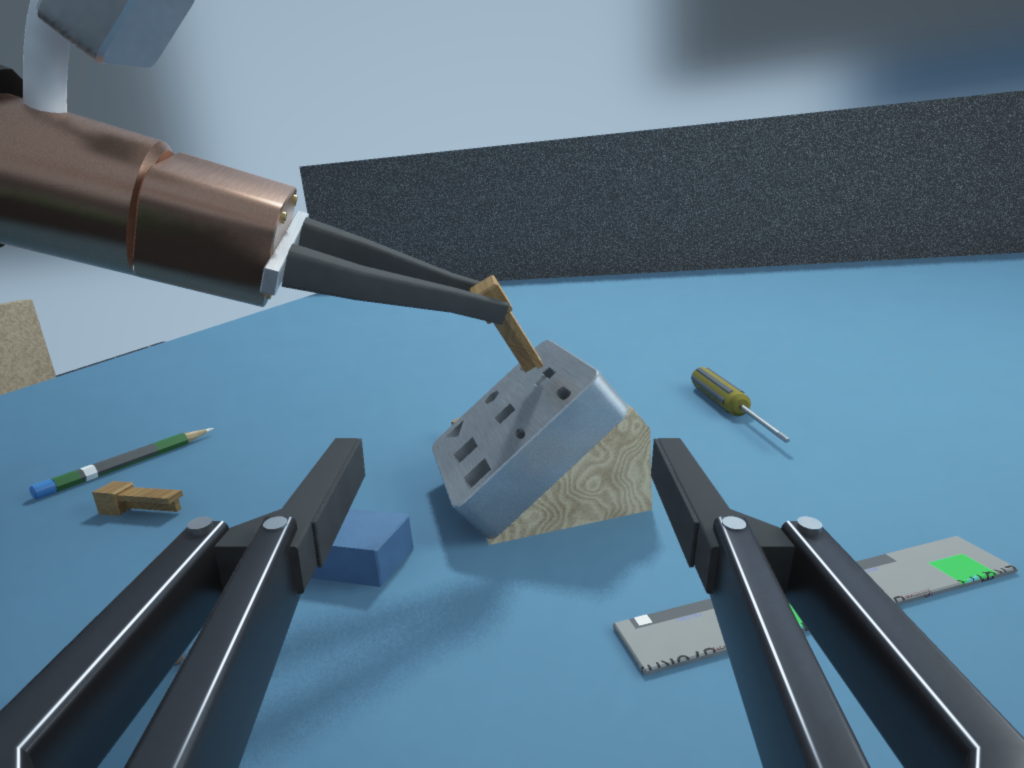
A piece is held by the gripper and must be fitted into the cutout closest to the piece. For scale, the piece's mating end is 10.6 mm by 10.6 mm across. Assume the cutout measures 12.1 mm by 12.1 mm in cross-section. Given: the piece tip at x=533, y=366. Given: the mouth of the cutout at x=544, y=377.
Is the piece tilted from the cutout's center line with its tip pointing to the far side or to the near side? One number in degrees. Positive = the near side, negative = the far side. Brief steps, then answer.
If it were straight, the piece would be seen about 69° from end-on
It's seen about 61° from end-on
Its tail end leans 69 - 61 = 8° to the near side, so its tip points to the far side
Answer: -8
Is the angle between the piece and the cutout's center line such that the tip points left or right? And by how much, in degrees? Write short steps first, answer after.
Tip at x=533, y=366
50 mm back along its center line: x=486, y=293
If it were straight, that would be at x=472, y=299
The difference has a component of 14.0 px right
At about 1.96 px/mm, that's 14.0 / 1.96 = 7.1 mm
Its tail end leans asin(7.1 / 50) = 8° that way, so its tip points left
Answer: 8° left
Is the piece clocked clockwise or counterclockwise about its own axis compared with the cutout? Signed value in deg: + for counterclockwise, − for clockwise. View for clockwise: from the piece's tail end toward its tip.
-12
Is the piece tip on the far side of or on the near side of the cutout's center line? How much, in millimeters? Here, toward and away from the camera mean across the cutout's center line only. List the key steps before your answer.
Tip at x=533, y=366, cutout at x=544, y=377
Gap along the axis ≈ 7.6 mm
Pushed straight in, it lands at x=541, y=376
Its miss has a component of 2.2 px to the far side
Scale that way ≈ 0.71 px/mm
Offset = 2.2 / 0.71 = 3.1 mm
Answer: 3.1 mm to the far side
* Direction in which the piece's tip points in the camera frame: [0.48, 0.72, 0.49]
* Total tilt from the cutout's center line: 11°
